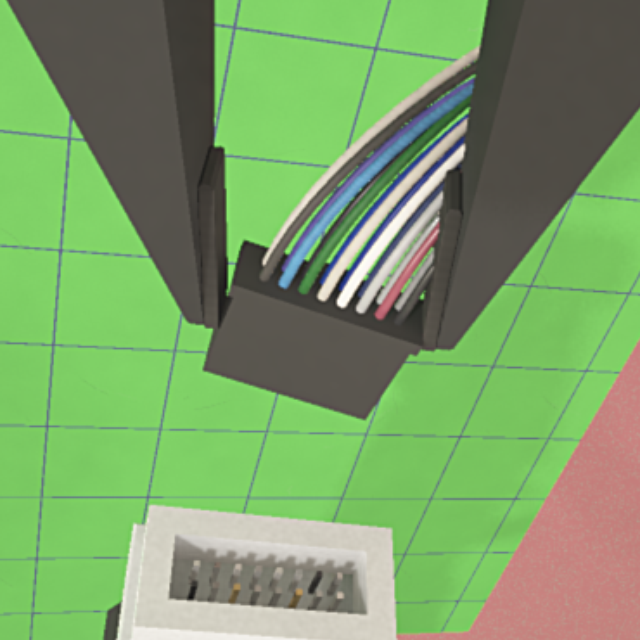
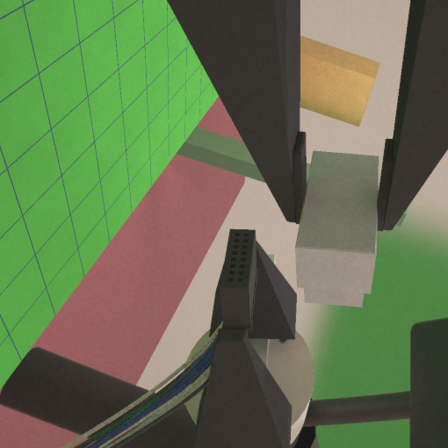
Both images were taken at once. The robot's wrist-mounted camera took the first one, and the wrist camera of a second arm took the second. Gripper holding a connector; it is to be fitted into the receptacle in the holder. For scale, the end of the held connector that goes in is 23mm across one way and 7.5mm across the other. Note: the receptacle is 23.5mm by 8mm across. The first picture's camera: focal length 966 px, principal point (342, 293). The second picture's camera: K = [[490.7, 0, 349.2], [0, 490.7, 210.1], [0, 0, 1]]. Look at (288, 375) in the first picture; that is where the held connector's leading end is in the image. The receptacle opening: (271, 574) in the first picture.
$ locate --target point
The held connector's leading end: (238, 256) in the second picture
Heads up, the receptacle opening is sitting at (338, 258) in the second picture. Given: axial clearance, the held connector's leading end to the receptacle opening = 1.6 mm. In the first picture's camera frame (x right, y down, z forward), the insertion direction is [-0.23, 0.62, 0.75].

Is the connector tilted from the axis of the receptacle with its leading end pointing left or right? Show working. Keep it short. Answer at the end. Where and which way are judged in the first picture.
Leading end at (288, 375)
10 mm back along its center line: (312, 331)
If it were straight, that would be at (302, 332)
The difference has a component of 8.2 px right
At about 7.79 px/mm, that's 8.2 / 7.79 = 1.1 mm
Its rear end leans asin(1.1 / 10) = 6° that way, so its leading end points left
=> left
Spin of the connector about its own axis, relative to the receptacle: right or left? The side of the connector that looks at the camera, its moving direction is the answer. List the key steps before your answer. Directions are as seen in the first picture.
Across its leading end, its midline runs from (207, 350) to (366, 400)
Matched to the receptacle, that would run from (205, 359) to (367, 391)
So it's rolled about 7° left
=> left
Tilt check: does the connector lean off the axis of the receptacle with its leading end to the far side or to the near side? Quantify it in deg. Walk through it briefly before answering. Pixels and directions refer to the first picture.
If it were straight, the connector would be seen about 36° from end-on
It's seen about 40° from end-on
Its rear end leans 40 - 36 = 4° to the far side, so its leading end points to the near side
=> 4 degrees to the near side
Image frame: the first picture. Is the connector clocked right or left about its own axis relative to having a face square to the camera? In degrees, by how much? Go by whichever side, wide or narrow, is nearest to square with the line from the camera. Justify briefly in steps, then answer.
Across its leading end, its midline runs from (207, 350) to (366, 400)
Square to the camera, that would run from (213, 335) to (362, 415)
So it's rolled about 14° right
=> 14 degrees right
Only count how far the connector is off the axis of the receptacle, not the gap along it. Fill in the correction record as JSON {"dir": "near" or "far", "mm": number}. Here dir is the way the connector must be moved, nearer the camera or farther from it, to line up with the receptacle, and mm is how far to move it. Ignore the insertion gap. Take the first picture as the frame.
{"dir": "near", "mm": 26.7}
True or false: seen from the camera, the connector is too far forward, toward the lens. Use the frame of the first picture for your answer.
False
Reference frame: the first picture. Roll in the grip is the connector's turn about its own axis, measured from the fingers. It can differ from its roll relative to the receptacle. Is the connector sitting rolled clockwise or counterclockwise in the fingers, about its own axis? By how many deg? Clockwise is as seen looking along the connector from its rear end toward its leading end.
1 degree clockwise
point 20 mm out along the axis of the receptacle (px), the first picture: (304, 497)
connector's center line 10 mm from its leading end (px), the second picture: (240, 280)
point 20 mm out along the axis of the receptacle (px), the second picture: (335, 298)
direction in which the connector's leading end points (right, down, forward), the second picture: [0.10, -0.77, -0.63]
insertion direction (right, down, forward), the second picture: [0.05, -0.69, -0.72]
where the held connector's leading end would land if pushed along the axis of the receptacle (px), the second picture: (238, 252)
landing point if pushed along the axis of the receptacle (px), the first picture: (286, 382)
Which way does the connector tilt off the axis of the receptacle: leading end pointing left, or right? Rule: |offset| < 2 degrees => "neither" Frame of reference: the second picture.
right
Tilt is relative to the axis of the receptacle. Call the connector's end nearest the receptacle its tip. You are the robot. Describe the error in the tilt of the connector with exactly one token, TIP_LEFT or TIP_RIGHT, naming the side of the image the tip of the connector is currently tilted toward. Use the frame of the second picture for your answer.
TIP_RIGHT
